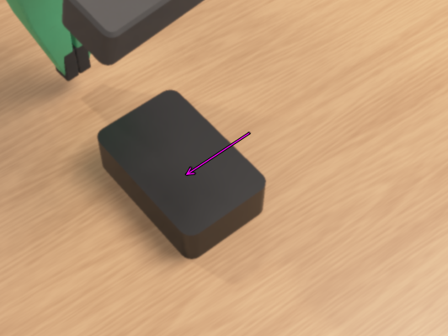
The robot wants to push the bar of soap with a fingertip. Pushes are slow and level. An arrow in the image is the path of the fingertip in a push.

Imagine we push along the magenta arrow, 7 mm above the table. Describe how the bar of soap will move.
It slides along with almost no turn.

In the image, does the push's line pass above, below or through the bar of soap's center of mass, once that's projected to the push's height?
Through it

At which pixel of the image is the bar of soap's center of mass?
(180, 171)
